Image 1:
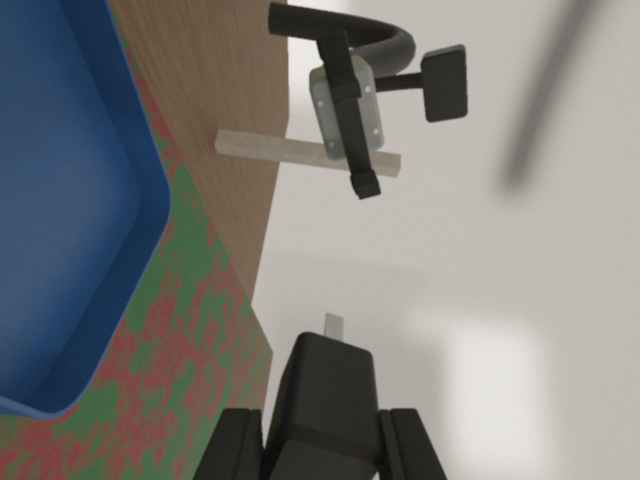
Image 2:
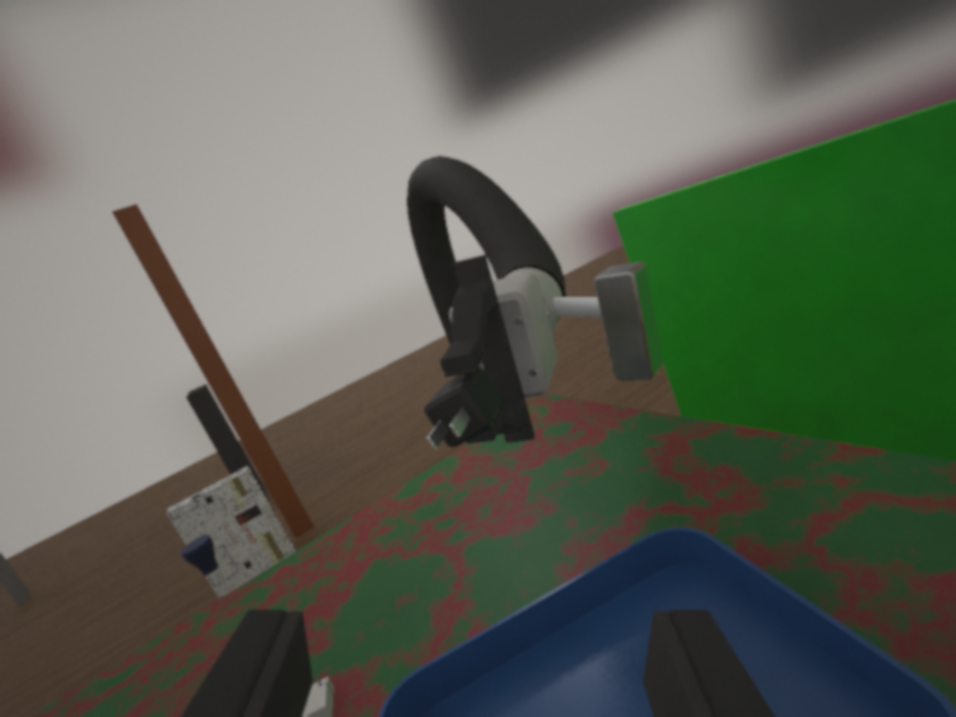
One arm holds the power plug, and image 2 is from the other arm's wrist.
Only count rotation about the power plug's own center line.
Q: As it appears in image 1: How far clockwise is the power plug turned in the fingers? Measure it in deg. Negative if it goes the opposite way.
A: 19.1

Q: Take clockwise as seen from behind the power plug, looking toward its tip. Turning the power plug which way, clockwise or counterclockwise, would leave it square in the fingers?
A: Counterclockwise

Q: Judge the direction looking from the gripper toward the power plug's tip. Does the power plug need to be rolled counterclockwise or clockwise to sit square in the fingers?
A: Counterclockwise

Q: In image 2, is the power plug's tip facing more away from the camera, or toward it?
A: Toward

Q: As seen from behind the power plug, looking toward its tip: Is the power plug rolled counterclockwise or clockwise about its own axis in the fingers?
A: Clockwise
